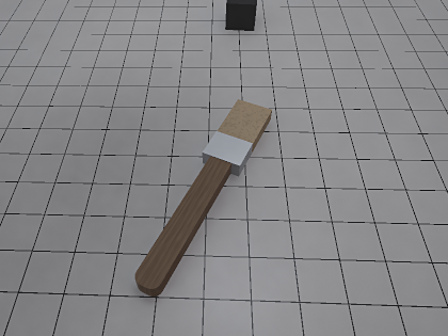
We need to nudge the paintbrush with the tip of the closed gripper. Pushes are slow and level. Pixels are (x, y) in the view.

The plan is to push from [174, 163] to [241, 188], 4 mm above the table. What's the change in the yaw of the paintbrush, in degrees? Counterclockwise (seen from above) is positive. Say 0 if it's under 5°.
22
